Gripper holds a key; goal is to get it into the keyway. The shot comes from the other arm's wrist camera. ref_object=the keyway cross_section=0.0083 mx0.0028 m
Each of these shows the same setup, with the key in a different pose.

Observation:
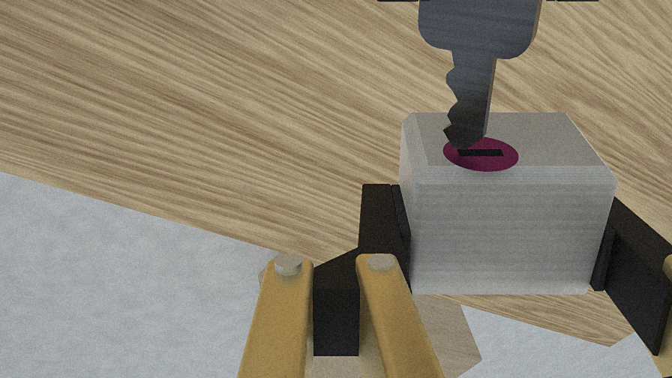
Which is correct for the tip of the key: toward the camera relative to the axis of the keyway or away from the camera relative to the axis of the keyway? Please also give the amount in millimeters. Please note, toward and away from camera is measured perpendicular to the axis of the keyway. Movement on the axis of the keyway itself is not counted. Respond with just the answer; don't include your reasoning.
1.0 mm toward
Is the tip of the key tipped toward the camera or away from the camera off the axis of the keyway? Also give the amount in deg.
0°
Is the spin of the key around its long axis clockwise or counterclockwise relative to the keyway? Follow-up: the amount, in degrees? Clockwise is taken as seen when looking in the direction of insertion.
28° clockwise
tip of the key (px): [461, 146]
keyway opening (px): [480, 153]

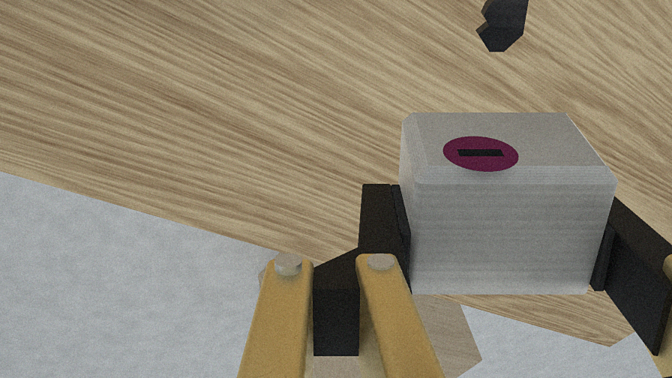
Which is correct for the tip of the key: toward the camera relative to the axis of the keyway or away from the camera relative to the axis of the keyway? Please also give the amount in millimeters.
0.0 mm
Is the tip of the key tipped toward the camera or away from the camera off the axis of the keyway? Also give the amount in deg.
0°
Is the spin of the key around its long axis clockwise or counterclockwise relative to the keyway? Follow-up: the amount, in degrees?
0°
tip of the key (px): [495, 49]
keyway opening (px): [480, 153]

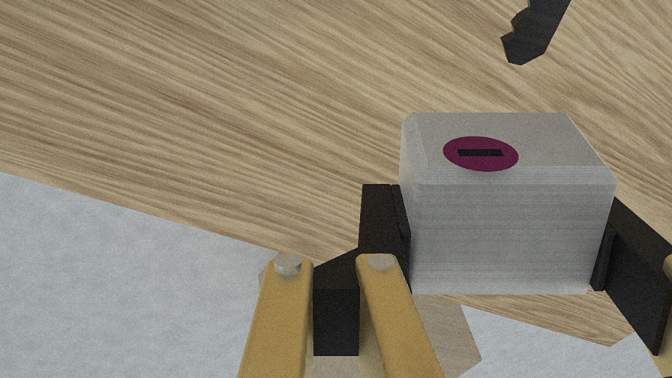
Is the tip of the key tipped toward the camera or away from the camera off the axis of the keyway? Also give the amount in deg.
3° away
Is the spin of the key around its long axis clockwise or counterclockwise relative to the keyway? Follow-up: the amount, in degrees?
0°
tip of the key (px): [513, 60]
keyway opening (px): [480, 153]

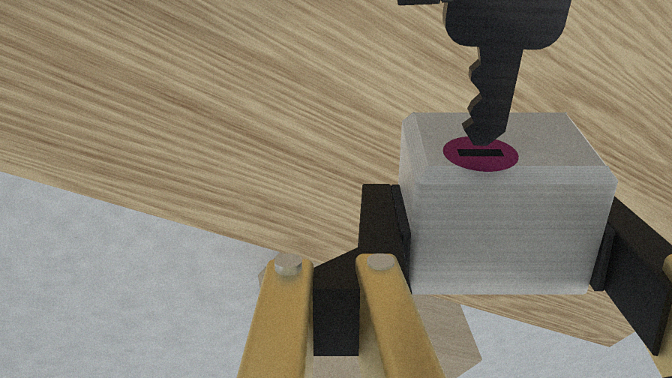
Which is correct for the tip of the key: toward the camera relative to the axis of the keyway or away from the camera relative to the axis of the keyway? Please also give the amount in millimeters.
2.1 mm toward
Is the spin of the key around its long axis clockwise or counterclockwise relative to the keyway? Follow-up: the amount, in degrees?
1° clockwise
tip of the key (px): [478, 142]
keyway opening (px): [480, 153]

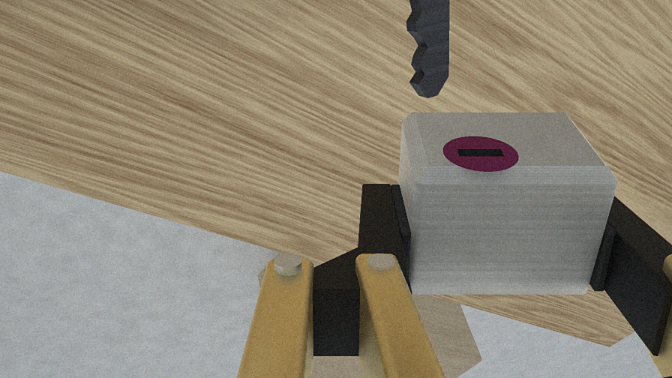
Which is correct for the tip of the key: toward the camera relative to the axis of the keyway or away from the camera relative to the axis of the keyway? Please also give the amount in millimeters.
0.6 mm away
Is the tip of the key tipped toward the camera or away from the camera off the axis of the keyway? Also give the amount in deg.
6° toward
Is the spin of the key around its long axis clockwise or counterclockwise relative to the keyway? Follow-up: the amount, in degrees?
36° counterclockwise
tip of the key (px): [428, 95]
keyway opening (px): [480, 153]

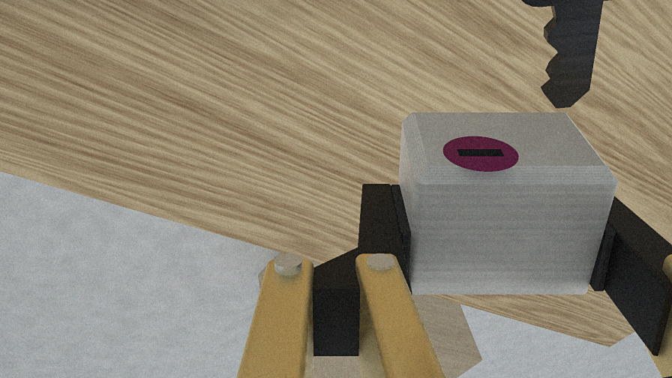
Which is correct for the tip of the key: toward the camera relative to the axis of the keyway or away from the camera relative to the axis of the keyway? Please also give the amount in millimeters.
0.3 mm toward
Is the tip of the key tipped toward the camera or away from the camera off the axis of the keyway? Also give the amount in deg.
6° away
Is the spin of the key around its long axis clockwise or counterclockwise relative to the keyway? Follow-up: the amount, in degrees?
1° clockwise
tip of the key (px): [561, 104]
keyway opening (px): [480, 153]

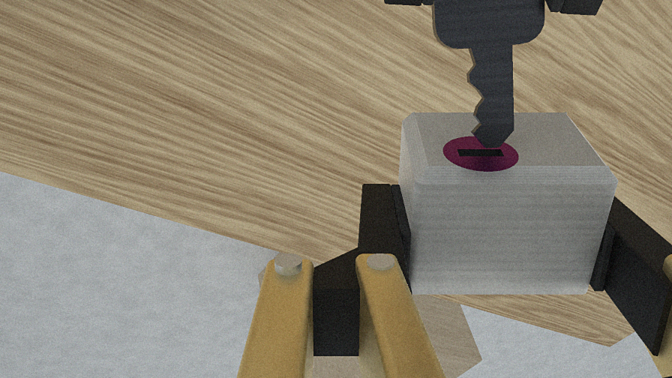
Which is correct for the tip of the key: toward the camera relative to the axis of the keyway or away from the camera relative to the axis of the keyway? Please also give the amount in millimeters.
0.5 mm away
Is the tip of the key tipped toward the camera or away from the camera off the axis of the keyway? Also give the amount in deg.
19° toward
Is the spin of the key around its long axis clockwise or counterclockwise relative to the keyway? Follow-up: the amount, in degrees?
0°
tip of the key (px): [491, 147]
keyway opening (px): [480, 153]

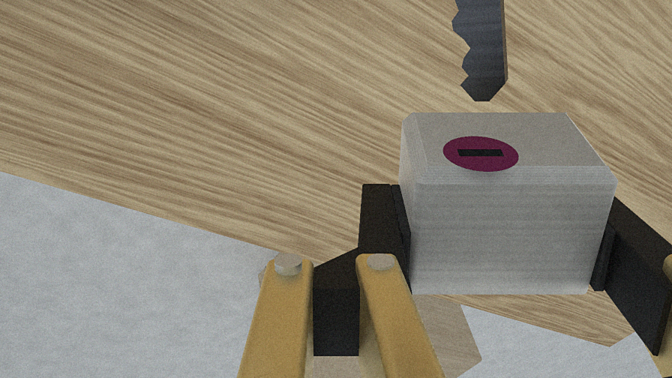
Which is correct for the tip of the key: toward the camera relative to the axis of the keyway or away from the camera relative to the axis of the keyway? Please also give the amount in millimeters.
5.7 mm toward
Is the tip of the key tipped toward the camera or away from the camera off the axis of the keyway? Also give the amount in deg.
2° toward
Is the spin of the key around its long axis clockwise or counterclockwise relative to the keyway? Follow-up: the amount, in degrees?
25° clockwise
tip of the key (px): [483, 99]
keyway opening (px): [480, 153]
